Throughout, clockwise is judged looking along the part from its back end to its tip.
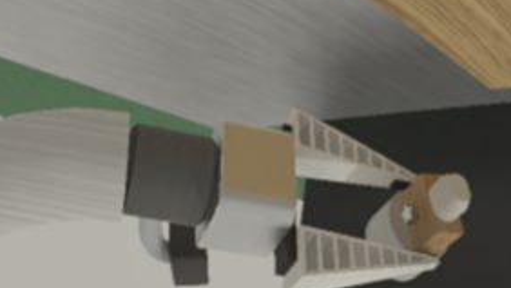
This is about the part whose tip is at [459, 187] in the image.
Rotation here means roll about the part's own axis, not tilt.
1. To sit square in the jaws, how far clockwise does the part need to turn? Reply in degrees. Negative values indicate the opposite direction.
-8
